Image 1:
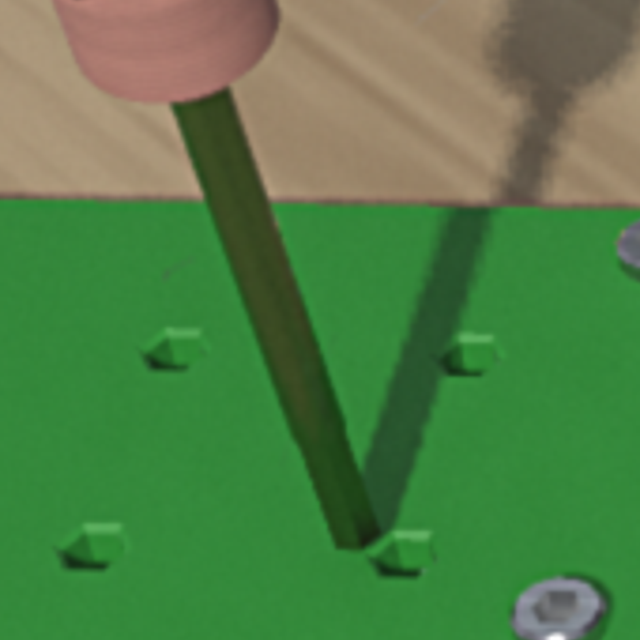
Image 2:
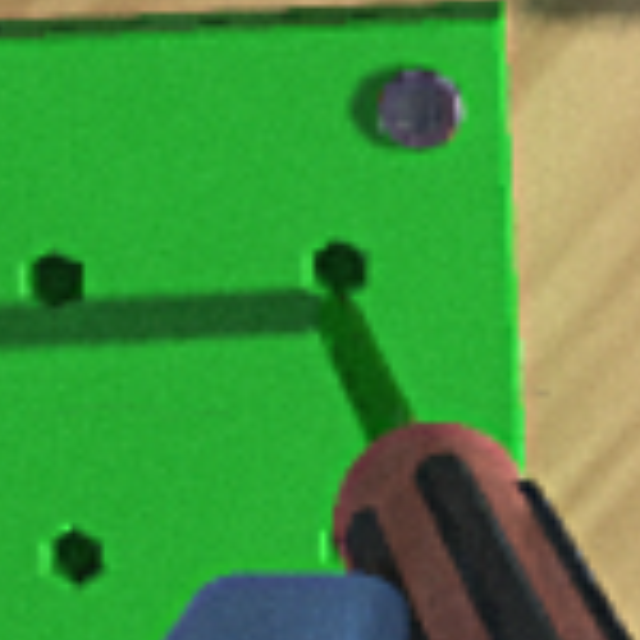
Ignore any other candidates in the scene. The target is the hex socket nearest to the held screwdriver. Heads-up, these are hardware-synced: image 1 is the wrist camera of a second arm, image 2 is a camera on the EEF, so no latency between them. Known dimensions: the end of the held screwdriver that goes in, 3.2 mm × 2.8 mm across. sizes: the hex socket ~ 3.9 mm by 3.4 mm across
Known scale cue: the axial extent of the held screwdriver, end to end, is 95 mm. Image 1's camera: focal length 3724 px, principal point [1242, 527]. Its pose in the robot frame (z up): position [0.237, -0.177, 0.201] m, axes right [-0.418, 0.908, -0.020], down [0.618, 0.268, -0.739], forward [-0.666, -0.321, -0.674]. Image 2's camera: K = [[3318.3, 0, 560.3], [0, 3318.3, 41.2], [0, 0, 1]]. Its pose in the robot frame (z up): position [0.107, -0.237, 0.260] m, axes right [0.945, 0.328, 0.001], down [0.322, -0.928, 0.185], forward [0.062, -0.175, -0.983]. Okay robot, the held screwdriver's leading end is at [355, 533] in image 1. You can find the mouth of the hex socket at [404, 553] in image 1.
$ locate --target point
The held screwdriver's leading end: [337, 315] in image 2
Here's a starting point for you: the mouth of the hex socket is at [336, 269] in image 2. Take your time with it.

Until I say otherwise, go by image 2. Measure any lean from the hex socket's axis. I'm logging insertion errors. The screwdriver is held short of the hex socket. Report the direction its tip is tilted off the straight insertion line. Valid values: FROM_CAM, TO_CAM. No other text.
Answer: FROM_CAM
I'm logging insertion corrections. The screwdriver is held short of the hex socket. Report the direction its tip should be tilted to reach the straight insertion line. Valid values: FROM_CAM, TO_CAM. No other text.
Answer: TO_CAM
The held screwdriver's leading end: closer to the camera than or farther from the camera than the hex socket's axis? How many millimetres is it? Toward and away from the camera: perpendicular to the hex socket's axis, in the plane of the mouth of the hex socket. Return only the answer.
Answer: 2.5 mm farther
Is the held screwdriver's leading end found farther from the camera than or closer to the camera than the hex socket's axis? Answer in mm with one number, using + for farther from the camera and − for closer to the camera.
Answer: 2.5
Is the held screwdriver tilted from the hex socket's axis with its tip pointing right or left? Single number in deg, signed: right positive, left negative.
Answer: -10
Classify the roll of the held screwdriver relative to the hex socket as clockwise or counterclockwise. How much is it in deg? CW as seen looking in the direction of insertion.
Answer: 2 deg clockwise
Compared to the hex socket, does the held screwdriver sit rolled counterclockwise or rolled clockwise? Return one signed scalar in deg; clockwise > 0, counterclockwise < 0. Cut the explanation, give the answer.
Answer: 2
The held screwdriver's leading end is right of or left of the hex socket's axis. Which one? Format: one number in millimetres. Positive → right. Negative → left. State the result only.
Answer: 0.8
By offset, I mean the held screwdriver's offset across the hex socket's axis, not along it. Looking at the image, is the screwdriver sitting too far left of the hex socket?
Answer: No
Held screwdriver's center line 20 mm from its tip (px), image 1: [277, 313]
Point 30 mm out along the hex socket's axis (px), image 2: [301, 405]
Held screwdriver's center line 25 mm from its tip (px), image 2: [388, 425]
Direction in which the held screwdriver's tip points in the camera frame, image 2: [-0.18, -0.17, 0.97]
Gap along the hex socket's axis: 1.5 mm
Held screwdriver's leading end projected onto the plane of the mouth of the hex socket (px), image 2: [338, 309]
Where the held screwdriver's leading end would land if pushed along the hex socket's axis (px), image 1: [360, 552]
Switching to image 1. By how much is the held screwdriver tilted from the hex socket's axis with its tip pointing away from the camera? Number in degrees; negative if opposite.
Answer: 10
